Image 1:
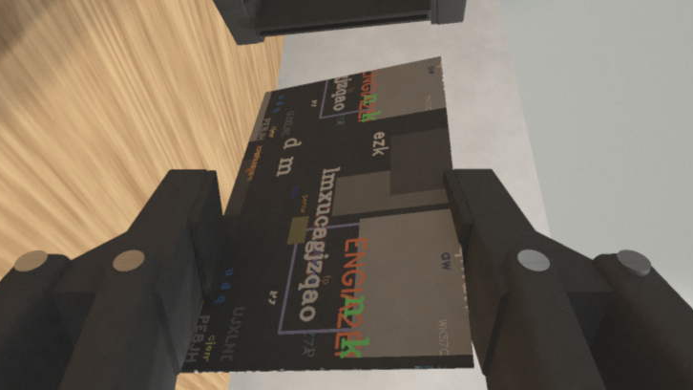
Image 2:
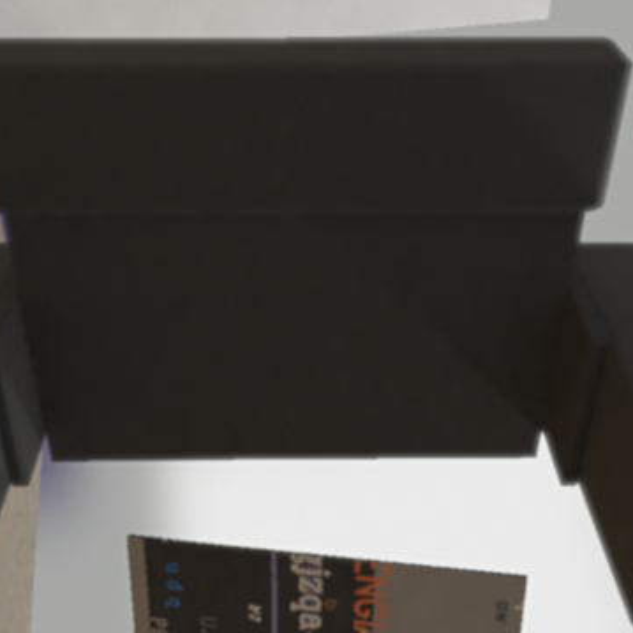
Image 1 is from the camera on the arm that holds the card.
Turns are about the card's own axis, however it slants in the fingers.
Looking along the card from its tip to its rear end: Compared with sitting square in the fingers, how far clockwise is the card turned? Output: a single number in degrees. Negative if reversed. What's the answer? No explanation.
18
